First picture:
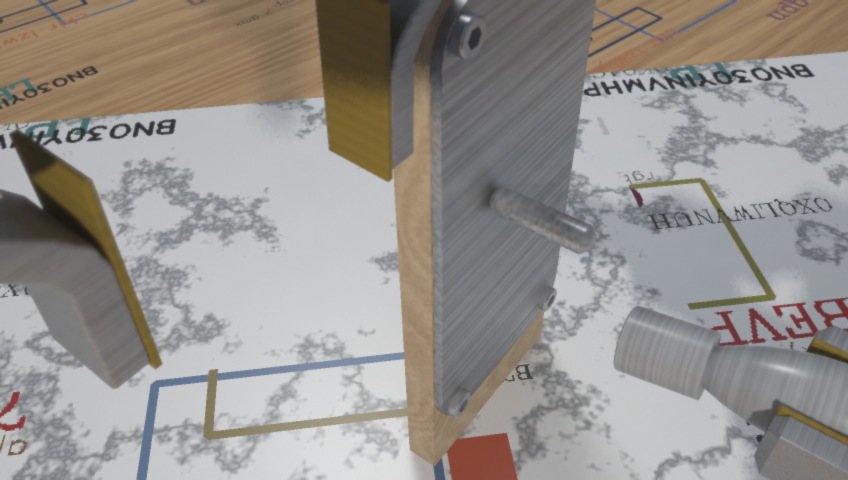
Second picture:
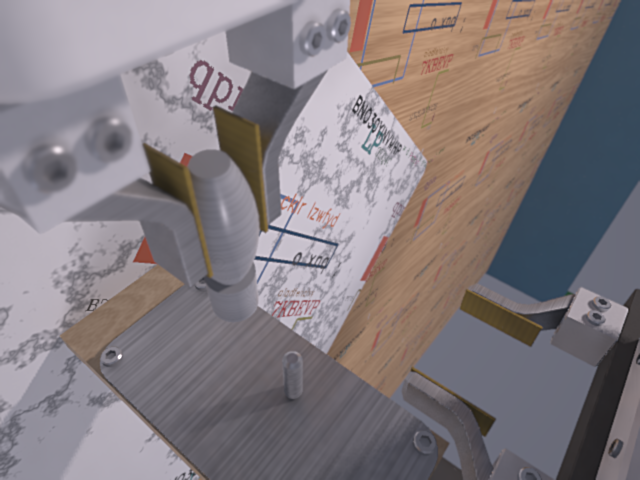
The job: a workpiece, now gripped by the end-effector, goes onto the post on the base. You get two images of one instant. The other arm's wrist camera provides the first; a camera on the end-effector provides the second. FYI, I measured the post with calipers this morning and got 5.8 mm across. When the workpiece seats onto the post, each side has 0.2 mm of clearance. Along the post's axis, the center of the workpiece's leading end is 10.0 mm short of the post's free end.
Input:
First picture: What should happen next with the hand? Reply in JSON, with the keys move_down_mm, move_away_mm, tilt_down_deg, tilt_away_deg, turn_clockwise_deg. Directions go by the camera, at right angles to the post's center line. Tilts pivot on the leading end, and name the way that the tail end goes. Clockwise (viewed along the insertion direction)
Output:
{"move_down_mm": -13.1, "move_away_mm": -15.5, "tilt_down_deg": 8, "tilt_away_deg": 1, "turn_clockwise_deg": 0}
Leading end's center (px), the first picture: (626, 337)
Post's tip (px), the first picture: (591, 242)
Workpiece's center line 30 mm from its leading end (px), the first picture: (791, 395)
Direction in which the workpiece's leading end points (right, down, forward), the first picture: [-0.84, -0.28, 0.46]
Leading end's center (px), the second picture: (235, 301)
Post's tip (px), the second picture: (292, 358)
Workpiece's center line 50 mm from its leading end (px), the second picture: (212, 177)
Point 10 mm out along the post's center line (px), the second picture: (291, 339)
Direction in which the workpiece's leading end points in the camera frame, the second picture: [-0.06, 0.59, 0.80]
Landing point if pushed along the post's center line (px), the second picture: (238, 321)
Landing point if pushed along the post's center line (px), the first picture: (580, 314)
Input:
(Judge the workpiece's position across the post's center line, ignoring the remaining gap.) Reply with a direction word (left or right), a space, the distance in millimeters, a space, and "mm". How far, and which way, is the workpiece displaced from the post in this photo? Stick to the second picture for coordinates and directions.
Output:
left 14.0 mm
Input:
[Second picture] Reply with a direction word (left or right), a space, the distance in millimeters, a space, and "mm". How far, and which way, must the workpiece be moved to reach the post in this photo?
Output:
right 14.0 mm
